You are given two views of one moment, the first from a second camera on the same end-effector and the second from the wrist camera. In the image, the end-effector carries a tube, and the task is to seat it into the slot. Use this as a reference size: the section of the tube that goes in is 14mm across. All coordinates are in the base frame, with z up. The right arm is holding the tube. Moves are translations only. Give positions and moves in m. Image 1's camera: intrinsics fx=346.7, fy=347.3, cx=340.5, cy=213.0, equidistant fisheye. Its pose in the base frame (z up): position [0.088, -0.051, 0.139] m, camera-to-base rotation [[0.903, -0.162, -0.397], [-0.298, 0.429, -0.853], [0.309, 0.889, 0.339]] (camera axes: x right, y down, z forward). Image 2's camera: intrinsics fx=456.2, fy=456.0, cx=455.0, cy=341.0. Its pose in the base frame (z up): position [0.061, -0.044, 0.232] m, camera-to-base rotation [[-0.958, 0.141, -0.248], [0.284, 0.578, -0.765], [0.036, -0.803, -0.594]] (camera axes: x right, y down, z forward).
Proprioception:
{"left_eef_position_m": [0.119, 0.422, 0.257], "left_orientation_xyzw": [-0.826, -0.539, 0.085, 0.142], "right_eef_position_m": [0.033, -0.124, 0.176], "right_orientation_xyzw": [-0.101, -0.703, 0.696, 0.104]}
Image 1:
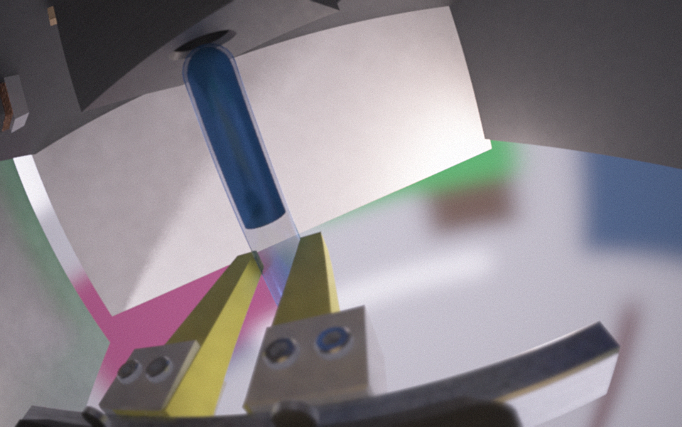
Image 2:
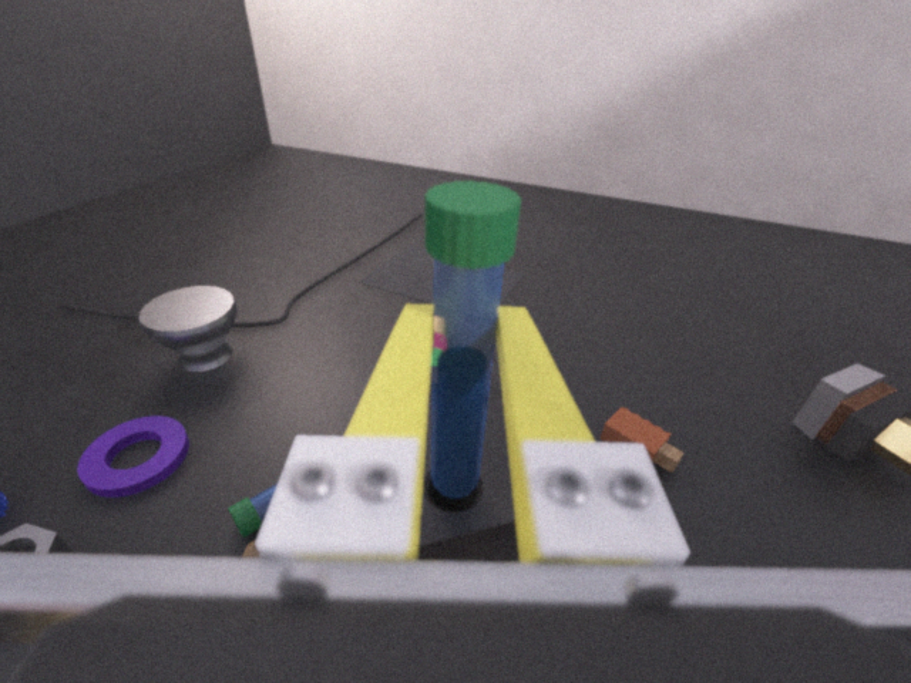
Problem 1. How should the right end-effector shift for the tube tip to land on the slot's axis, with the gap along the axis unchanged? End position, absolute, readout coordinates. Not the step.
[0.033, -0.124, 0.176]
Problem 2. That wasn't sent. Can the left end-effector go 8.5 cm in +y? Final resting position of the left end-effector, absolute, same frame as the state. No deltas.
[0.119, 0.507, 0.257]
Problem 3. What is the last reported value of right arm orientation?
[-0.101, -0.703, 0.696, 0.104]
